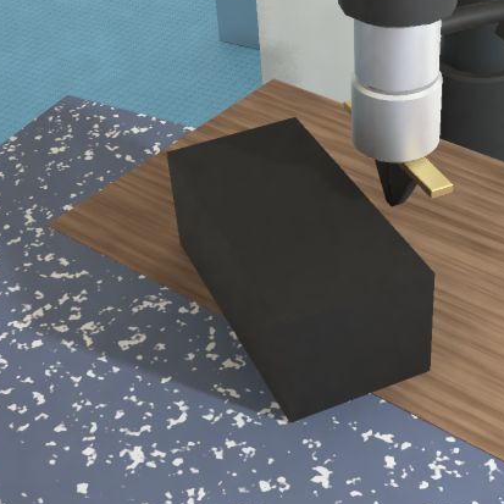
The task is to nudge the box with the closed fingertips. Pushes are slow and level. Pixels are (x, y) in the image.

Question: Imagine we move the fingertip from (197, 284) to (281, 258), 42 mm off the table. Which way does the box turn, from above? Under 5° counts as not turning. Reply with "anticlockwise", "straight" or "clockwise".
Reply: straight
